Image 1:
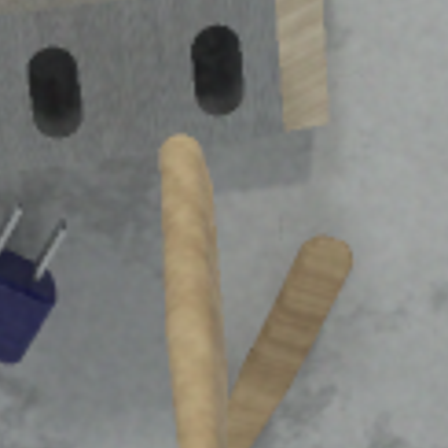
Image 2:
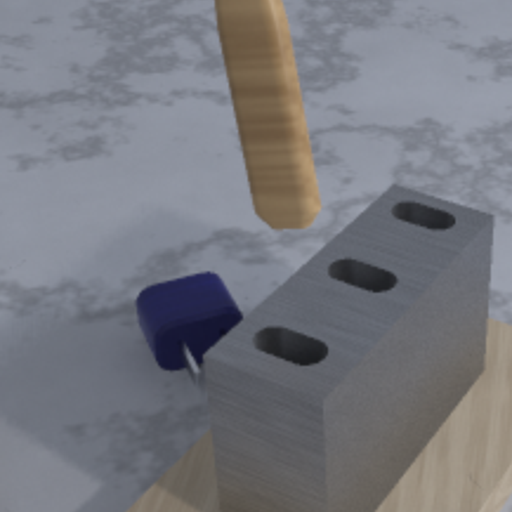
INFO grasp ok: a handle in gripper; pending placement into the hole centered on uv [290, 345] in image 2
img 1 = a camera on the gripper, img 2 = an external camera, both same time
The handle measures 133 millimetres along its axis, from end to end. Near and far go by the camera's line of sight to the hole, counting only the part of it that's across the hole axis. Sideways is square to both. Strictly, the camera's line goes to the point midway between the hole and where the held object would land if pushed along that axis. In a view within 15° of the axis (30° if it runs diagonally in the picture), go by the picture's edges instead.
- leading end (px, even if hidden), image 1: [185, 156]
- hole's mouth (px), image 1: [217, 71]
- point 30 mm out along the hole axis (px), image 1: [250, 126]
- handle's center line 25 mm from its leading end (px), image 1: [191, 253]
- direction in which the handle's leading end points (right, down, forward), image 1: [-0.03, -0.48, 0.87]
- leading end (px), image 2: [291, 226]
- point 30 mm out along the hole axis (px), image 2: [284, 239]
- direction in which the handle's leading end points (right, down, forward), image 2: [0.10, 0.93, 0.35]
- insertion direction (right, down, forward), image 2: [-0.09, 0.82, 0.56]
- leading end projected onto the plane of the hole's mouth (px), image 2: [295, 312]
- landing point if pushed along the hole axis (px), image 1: [165, 106]

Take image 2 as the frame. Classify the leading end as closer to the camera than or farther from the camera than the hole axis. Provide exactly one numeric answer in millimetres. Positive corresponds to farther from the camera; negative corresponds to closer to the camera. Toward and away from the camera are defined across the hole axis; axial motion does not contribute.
12.4

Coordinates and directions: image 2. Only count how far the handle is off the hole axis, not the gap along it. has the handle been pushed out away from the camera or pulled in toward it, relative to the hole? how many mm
pushed out away from the camera, 12.4 mm

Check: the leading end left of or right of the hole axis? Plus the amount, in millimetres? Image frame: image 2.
1.7 mm right

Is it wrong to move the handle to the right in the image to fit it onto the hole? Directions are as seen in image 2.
Yes

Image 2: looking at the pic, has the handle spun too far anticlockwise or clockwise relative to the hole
anticlockwise

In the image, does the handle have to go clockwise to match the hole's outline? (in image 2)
Yes.

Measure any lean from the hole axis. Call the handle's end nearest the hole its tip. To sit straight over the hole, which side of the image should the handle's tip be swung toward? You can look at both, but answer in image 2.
Left

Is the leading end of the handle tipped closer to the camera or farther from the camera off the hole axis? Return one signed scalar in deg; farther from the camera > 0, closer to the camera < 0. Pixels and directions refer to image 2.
-16

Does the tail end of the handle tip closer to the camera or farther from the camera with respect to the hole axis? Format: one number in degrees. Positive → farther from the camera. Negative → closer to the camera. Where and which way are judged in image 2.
16

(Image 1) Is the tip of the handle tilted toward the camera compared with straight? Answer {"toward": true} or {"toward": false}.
{"toward": true}

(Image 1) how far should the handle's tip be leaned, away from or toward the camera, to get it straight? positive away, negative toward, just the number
+12°
